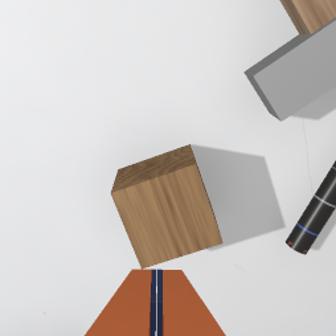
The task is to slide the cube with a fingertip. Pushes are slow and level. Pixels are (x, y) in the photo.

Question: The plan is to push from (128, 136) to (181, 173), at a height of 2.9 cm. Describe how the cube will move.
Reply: It slides, and turns clockwise by about 25° (seen from above).
